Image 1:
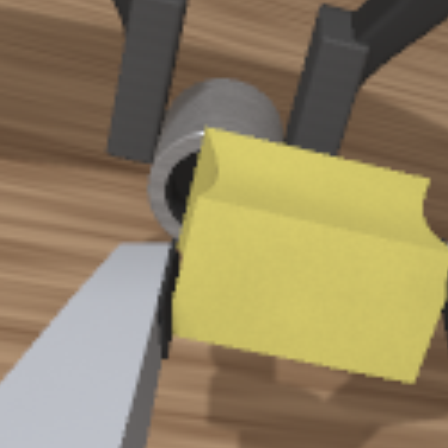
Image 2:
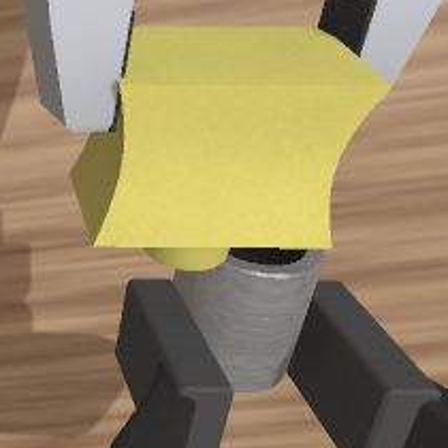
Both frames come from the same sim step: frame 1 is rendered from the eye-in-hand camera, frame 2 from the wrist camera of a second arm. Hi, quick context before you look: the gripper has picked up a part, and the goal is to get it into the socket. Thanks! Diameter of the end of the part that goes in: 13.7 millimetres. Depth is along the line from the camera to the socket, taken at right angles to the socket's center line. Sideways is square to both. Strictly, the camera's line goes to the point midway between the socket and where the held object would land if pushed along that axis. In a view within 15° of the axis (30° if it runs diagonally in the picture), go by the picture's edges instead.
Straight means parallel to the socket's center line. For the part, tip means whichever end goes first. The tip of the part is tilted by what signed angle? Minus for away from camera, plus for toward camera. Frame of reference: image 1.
-3°
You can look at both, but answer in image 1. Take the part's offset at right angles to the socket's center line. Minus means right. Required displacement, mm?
13.3 mm
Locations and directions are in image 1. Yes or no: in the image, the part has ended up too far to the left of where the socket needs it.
No
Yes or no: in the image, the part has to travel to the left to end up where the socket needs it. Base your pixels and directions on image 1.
Yes
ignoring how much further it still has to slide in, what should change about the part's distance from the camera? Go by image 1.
make it farther
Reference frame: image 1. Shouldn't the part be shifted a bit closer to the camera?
No
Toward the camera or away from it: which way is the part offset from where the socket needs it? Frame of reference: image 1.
Toward
